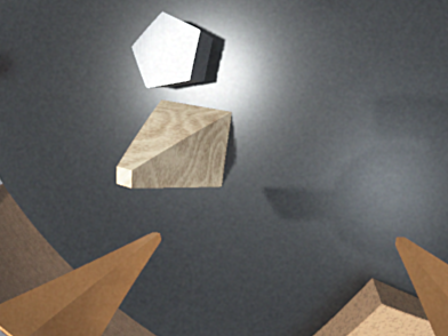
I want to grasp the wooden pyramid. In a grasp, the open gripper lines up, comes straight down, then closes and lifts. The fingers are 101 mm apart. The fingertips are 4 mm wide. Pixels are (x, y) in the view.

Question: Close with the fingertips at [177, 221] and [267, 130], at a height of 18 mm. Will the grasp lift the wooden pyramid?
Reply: No
